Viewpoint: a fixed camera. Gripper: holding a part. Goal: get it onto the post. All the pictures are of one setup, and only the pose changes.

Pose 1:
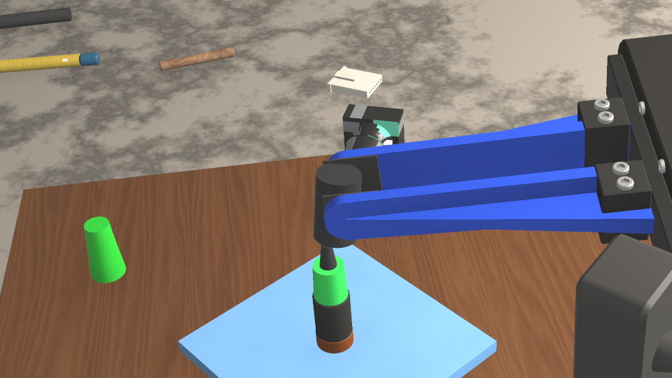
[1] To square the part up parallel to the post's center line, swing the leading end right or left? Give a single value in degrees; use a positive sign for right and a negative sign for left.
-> 6
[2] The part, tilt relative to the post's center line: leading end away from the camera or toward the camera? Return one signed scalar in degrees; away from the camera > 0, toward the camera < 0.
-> -6
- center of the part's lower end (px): (335, 236)
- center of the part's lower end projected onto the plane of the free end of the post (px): (336, 244)

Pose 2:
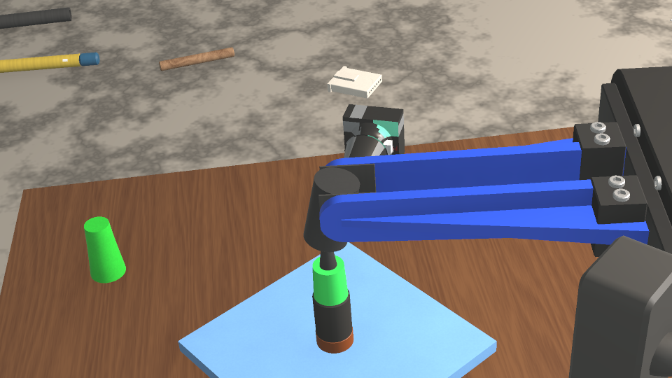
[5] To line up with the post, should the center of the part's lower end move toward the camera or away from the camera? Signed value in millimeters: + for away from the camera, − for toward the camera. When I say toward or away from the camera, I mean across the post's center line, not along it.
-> 0.2
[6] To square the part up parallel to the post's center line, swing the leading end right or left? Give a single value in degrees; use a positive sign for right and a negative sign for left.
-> 13
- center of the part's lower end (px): (325, 238)
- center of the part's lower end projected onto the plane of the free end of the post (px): (326, 244)

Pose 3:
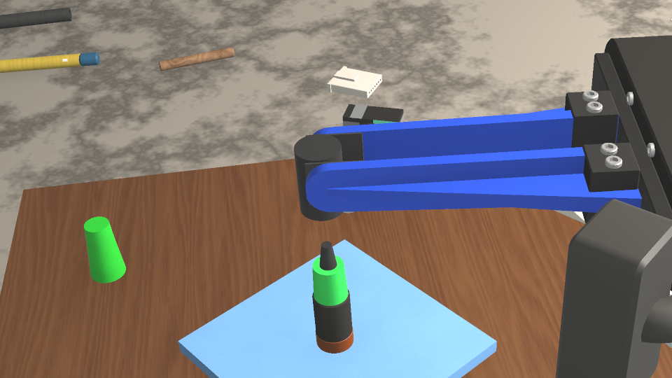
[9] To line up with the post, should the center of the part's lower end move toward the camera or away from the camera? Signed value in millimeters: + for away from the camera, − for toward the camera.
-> 0.0
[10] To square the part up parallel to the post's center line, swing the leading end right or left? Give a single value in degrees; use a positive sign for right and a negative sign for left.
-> 0
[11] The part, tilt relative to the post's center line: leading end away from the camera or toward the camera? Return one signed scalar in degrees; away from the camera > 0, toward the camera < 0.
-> 0
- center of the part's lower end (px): (323, 207)
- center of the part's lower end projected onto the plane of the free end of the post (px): (326, 244)

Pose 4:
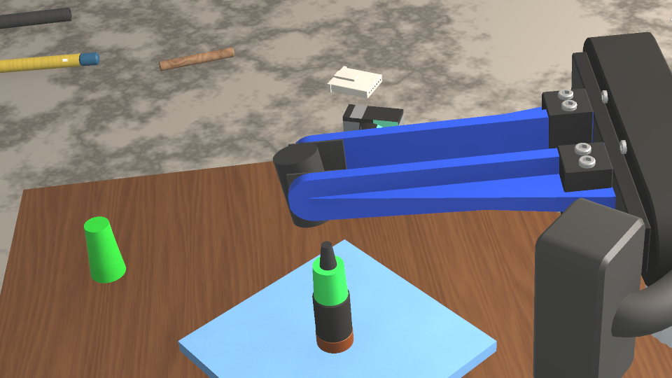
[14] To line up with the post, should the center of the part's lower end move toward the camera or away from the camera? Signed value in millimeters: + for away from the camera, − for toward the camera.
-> -4.0
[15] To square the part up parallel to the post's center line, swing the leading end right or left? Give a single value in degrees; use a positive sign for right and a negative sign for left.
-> -11
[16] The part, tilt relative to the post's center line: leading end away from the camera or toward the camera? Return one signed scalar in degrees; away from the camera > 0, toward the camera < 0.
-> -10
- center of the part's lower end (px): (314, 216)
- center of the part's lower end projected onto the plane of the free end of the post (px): (316, 239)
